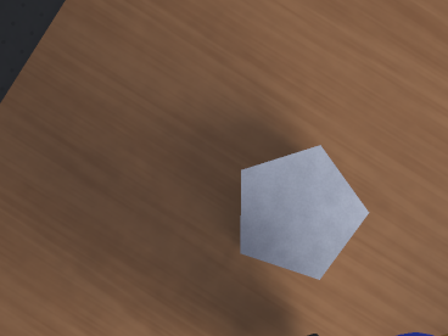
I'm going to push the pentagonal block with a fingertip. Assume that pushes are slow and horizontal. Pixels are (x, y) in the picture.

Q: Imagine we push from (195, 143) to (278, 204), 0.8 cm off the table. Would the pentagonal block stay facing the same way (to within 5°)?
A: Yes
